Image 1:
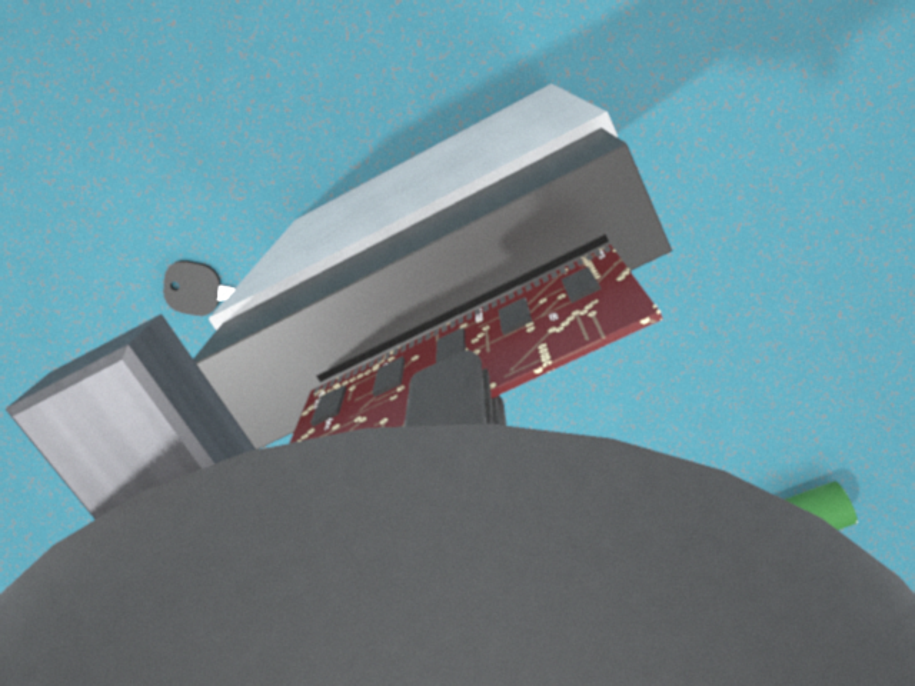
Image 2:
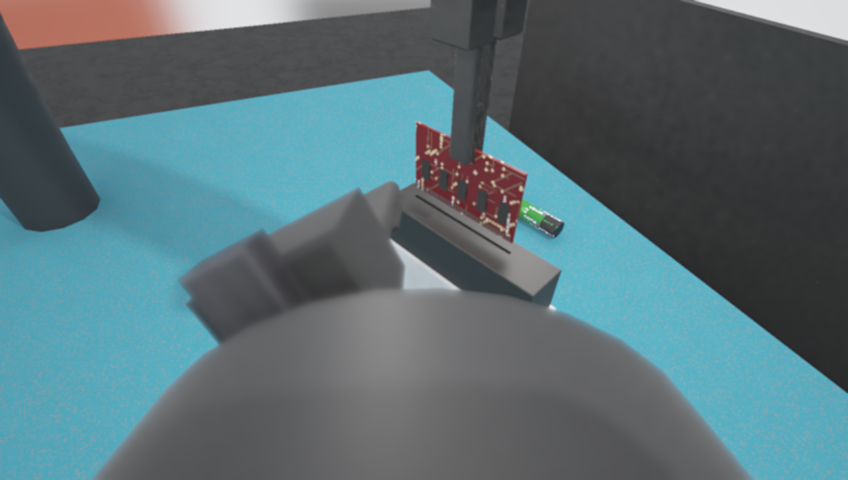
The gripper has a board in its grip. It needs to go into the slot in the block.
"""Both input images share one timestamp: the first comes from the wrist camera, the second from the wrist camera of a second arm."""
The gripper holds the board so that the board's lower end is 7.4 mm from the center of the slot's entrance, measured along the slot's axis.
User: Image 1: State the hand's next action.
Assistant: It's lined up and straight, so slide it straight in.
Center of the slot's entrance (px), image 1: (457, 310)
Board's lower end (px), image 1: (456, 322)
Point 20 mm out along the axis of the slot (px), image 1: (457, 343)
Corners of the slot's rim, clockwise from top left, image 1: (319, 373), (601, 235), (605, 243), (323, 381)
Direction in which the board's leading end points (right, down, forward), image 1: [0.00, -0.37, 0.93]
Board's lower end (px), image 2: (460, 212)
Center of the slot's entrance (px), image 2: (459, 222)
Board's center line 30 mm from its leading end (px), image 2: (464, 167)
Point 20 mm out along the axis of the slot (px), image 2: (462, 194)
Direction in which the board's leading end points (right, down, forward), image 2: [-0.02, 0.74, 0.67]
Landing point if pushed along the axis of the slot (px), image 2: (459, 222)
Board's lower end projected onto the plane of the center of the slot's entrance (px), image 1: (456, 311)
